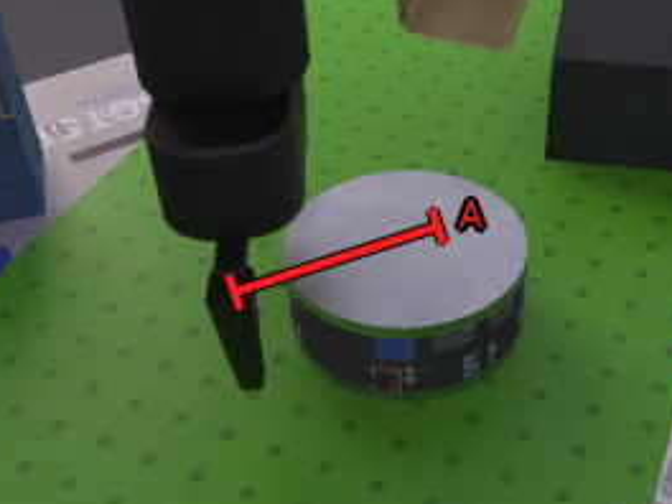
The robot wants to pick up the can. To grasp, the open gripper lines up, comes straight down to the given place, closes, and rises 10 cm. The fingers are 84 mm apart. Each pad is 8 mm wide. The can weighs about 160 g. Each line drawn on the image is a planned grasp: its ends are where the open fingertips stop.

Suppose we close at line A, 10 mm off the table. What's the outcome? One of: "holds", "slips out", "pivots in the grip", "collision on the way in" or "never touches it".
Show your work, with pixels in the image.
Open fingertips: (234, 292) and (437, 226)
Way in: a finger hits the can at (435, 173).
Answer: collision on the way in
